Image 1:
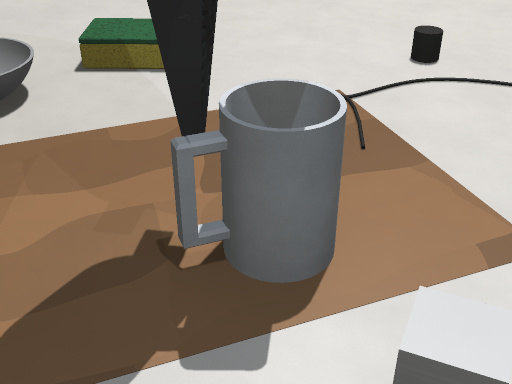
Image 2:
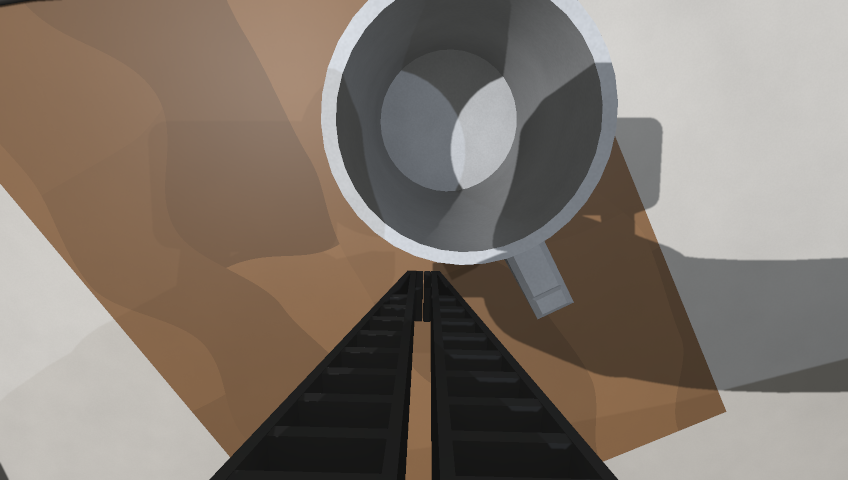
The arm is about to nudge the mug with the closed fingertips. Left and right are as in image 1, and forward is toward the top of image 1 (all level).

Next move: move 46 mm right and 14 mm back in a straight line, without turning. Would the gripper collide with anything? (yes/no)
yes
